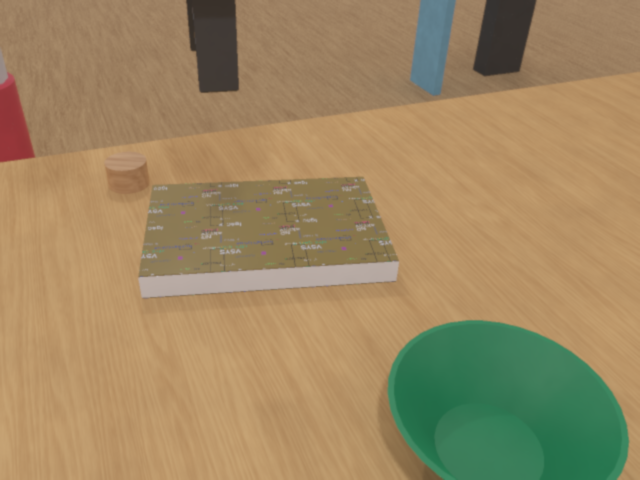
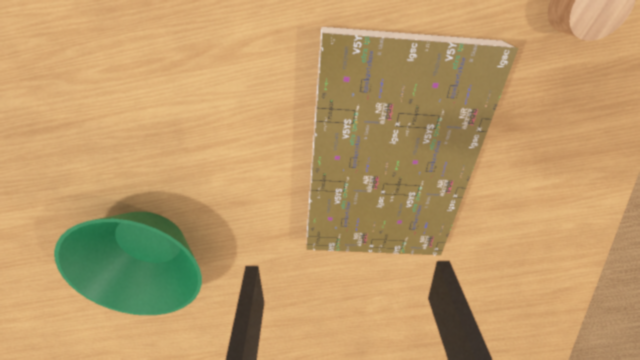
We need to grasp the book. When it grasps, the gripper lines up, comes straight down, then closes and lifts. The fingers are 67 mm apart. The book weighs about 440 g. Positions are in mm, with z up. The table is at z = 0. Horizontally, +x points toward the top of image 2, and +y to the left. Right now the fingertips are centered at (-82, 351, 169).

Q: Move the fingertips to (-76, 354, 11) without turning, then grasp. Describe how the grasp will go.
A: A finger hits the book on the way in.

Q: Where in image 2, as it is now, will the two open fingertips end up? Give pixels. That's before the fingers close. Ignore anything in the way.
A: (282, 111) and (370, 109)
